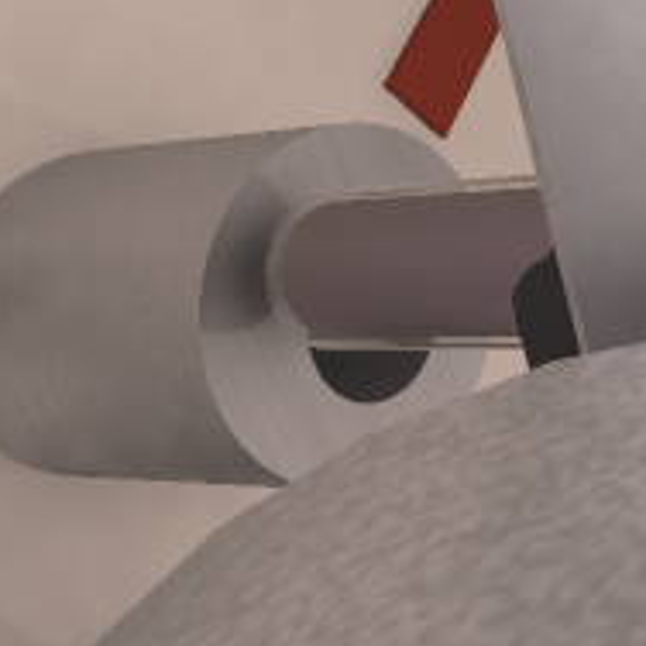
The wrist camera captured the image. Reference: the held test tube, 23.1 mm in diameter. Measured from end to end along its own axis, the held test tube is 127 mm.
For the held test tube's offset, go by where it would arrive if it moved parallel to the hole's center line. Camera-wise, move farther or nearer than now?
Farther
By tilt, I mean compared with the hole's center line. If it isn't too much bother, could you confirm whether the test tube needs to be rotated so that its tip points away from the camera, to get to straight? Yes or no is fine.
No
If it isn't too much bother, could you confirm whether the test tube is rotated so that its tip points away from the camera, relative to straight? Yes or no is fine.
Yes
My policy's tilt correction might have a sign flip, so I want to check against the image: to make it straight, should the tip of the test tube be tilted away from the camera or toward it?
The tip should be tilted toward the camera.
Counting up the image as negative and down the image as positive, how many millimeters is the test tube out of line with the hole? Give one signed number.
-8 mm
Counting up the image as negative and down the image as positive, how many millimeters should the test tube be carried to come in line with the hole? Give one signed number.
+8 mm
